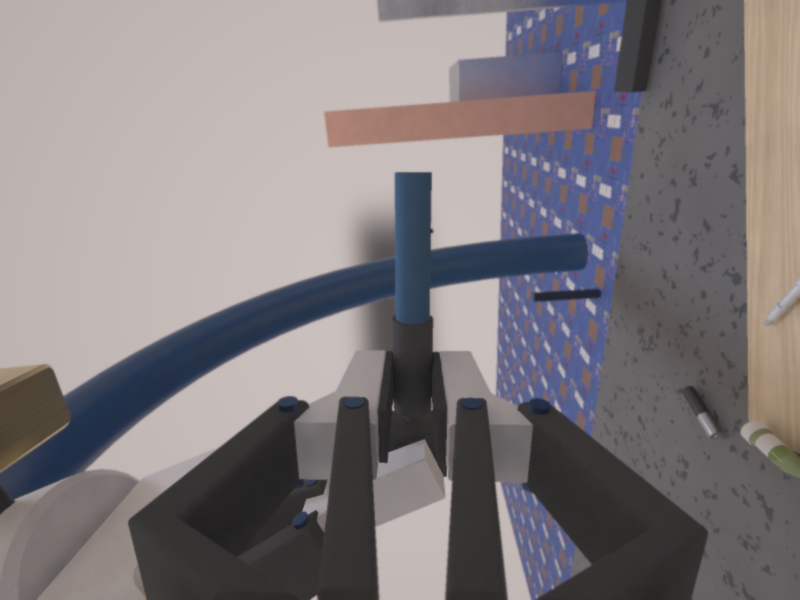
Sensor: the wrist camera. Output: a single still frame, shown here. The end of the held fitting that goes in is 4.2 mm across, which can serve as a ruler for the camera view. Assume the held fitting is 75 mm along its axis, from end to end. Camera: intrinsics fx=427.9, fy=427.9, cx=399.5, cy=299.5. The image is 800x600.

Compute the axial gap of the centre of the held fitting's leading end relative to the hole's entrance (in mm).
2
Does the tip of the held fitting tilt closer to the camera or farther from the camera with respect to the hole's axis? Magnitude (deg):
0°
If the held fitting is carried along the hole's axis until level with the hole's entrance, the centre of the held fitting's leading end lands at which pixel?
(412, 426)
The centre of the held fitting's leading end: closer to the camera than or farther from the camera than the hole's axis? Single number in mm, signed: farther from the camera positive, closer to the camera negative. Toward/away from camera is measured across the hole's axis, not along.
-4
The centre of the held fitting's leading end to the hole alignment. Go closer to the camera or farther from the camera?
farther
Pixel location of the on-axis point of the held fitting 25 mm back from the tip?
(412, 347)
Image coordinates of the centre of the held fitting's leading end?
(412, 420)
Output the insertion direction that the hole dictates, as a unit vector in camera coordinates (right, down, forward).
[0.03, 0.95, 0.30]
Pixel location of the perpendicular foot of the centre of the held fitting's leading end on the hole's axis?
(412, 413)
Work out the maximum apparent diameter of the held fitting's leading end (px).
13
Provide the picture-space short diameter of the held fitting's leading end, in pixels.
8
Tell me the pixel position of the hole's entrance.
(412, 419)
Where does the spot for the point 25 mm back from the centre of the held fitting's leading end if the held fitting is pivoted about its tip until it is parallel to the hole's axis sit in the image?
(410, 347)
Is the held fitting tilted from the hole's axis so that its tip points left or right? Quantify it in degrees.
1° left
